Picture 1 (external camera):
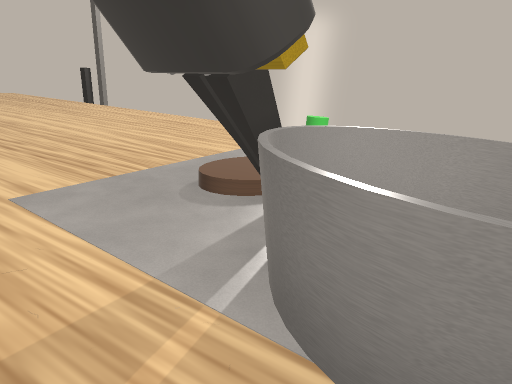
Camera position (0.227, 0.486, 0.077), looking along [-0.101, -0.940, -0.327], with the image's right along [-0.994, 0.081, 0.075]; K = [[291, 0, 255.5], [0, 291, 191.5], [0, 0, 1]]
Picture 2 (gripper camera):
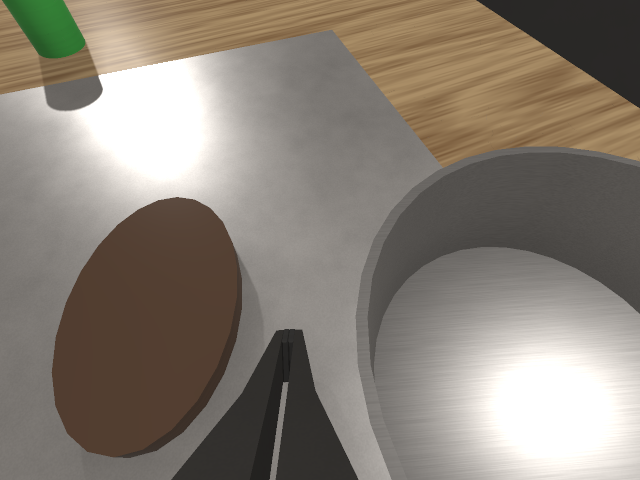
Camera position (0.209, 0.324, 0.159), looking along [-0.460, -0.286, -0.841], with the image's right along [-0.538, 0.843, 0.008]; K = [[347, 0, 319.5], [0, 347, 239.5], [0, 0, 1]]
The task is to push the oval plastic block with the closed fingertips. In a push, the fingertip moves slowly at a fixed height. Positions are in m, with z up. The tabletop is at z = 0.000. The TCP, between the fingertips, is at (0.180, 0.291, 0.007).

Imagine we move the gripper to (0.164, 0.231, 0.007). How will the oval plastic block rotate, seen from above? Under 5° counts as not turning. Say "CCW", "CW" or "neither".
CCW
